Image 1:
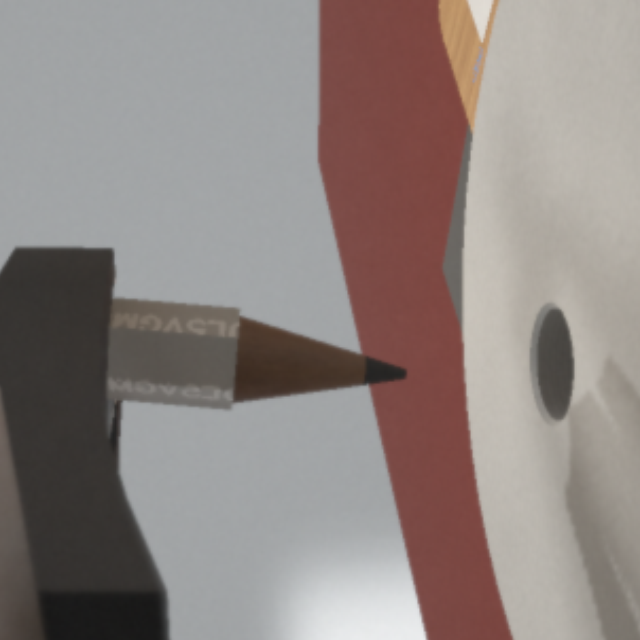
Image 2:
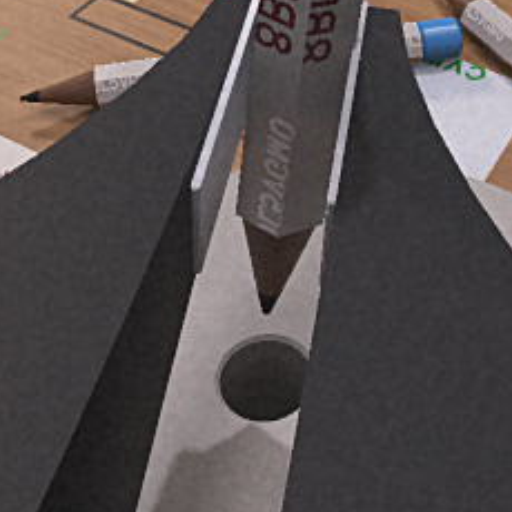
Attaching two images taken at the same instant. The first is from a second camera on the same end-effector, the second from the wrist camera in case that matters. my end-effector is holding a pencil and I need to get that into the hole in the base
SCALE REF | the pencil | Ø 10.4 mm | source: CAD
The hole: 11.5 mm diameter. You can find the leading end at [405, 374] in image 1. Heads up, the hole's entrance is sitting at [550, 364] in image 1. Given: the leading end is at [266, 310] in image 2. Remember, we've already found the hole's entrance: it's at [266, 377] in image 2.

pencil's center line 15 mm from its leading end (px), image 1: [257, 361]
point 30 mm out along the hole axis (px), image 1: [256, 363]
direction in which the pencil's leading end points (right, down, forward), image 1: [1.00, 0.09, -0.02]
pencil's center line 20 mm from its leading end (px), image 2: [285, 181]
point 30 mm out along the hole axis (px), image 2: [274, 212]
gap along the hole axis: 15.0 mm
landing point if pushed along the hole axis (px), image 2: [263, 386]
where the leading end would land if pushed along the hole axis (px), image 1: [554, 374]

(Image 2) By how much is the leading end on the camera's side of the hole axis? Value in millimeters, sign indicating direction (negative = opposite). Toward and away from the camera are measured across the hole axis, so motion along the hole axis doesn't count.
1.3

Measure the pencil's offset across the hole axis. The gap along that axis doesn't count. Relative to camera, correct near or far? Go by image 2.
Far

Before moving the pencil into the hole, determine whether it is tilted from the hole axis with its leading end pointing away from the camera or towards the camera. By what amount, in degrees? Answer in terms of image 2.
3.2 deg towards

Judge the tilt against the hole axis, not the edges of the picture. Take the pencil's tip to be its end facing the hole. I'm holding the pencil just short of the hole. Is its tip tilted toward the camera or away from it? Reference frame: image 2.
Toward the camera.

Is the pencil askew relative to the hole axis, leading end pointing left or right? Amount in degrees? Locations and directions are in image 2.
3.8 deg left

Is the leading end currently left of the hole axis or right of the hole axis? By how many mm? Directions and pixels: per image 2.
0.4 mm left

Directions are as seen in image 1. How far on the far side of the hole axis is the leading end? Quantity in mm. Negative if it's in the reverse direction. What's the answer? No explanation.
-0.9

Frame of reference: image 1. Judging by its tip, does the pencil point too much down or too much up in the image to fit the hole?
down

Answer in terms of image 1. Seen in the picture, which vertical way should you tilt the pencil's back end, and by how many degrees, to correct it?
Down, 4.9°
